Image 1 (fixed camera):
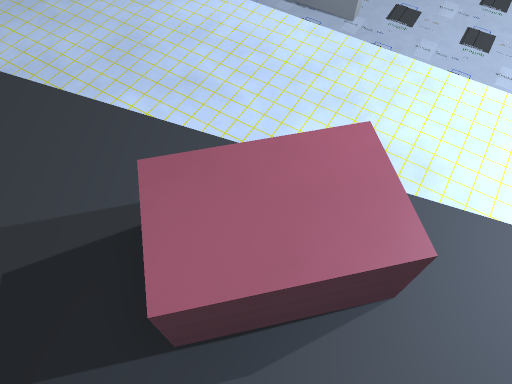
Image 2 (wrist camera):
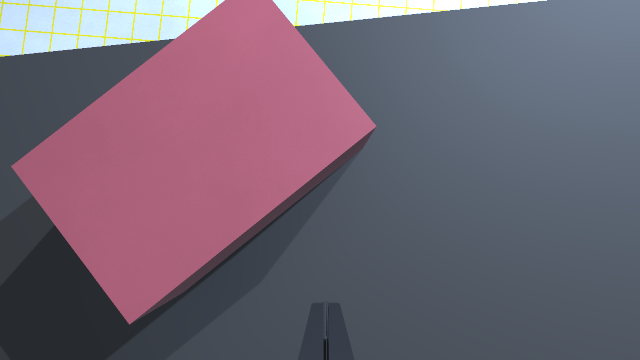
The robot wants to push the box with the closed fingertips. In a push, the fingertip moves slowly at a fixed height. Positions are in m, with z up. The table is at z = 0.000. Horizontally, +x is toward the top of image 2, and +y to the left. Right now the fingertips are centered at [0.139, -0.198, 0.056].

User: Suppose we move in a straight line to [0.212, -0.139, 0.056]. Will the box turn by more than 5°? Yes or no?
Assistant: No

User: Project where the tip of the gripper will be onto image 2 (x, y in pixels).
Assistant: [184, 130]

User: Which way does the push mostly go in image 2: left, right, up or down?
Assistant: up

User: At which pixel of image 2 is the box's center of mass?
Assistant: [214, 156]

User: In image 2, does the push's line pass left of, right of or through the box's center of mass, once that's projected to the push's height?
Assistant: Through it
